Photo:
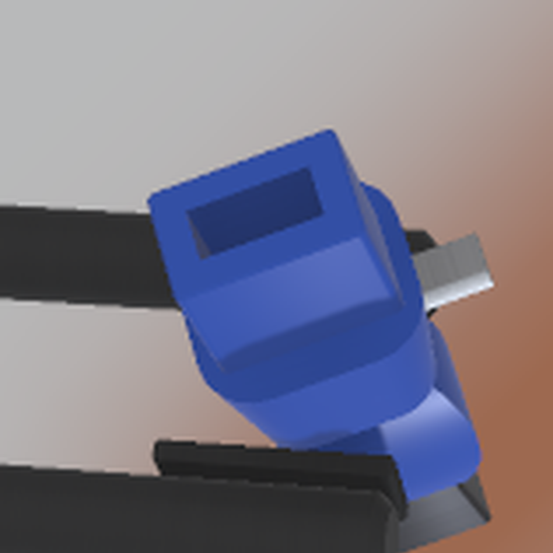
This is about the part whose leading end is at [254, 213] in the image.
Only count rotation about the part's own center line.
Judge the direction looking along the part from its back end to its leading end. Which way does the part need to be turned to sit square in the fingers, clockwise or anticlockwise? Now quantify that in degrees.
anticlockwise, 23.6°
